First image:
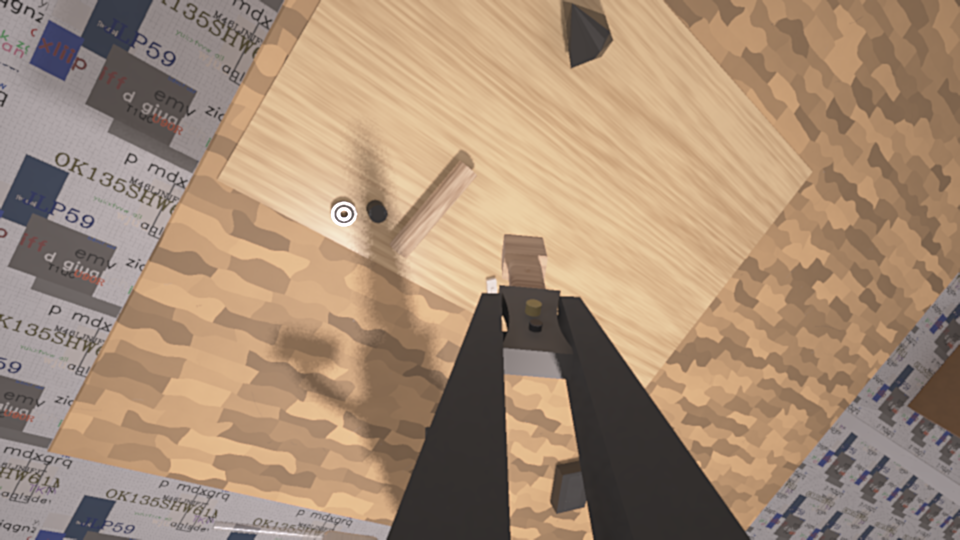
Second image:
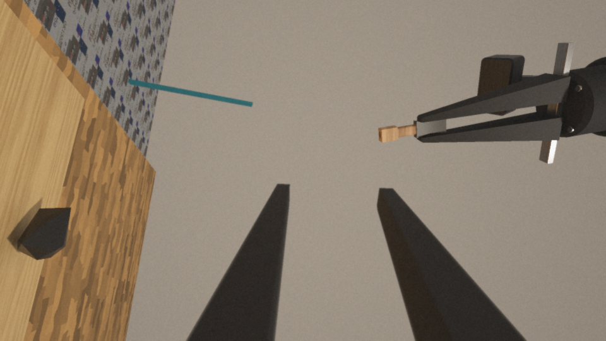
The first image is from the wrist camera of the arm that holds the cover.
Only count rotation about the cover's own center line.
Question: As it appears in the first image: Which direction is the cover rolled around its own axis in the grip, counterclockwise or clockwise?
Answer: clockwise
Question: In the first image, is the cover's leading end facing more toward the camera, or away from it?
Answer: away
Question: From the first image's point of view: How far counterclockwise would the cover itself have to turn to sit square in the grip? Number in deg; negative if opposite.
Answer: 3
